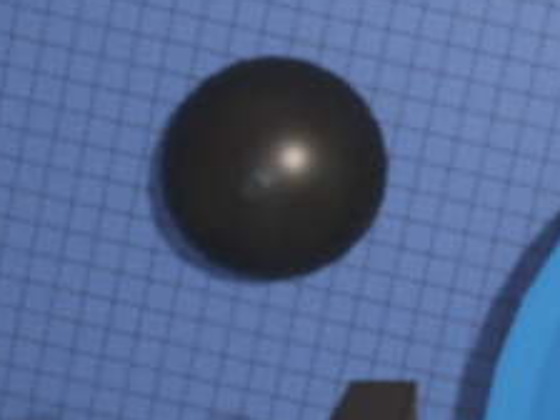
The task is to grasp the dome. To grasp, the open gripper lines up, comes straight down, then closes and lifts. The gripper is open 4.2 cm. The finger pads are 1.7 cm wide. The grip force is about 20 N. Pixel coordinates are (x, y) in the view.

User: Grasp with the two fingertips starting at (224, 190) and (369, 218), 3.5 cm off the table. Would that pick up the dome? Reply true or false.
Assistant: false
